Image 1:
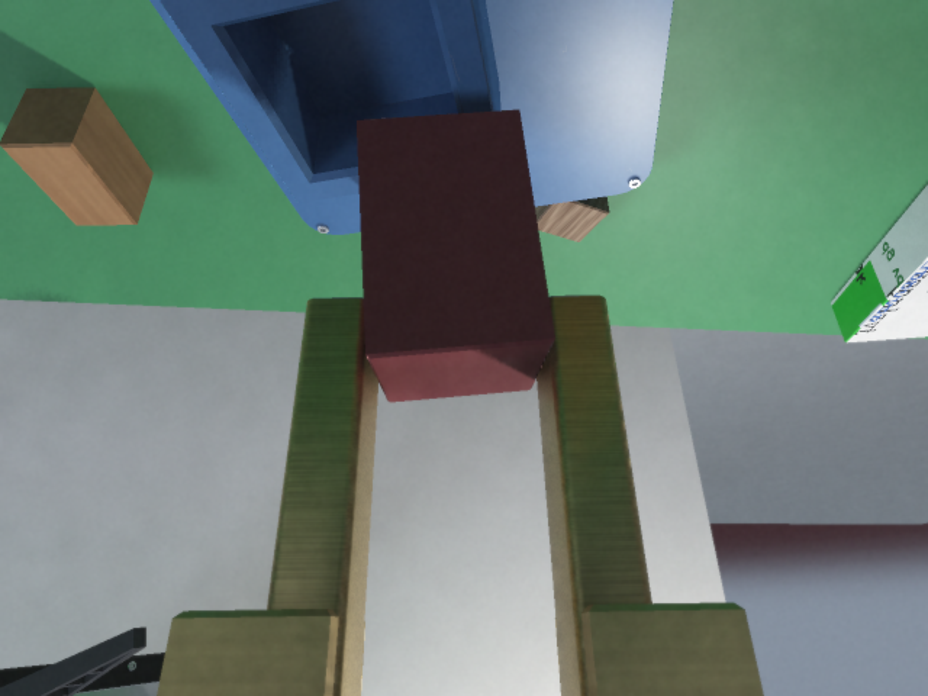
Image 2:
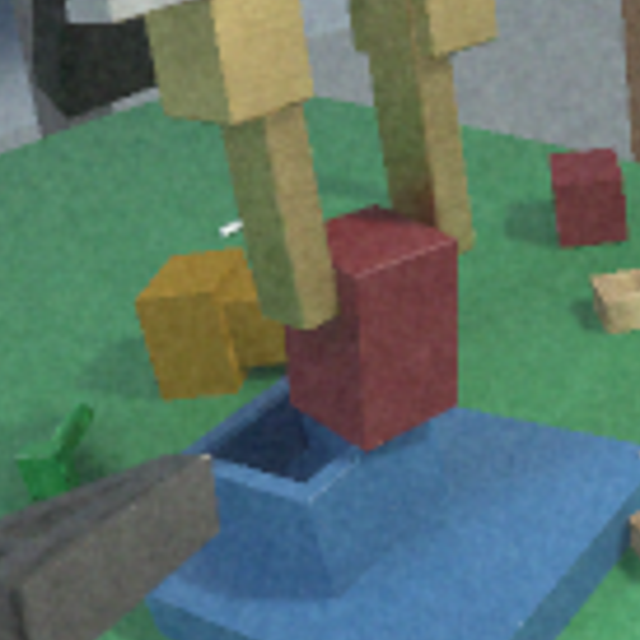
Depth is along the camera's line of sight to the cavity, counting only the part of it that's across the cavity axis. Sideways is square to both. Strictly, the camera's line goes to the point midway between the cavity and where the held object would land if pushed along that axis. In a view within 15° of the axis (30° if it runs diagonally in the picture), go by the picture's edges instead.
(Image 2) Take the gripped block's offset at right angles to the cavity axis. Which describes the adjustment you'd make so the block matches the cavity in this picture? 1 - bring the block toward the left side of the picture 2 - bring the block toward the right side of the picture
1

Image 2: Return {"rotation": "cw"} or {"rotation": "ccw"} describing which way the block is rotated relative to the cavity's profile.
{"rotation": "cw"}

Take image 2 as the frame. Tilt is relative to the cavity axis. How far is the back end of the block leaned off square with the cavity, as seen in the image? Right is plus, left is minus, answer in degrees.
8°

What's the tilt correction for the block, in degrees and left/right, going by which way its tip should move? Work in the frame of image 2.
8° right

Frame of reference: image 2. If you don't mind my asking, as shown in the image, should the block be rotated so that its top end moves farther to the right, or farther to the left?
Its top end should move 8° farther to the left.

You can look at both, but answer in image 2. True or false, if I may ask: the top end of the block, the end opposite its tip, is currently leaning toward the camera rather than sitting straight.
True

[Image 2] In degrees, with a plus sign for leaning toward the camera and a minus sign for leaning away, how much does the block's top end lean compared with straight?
+4°

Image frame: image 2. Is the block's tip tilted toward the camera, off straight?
No.
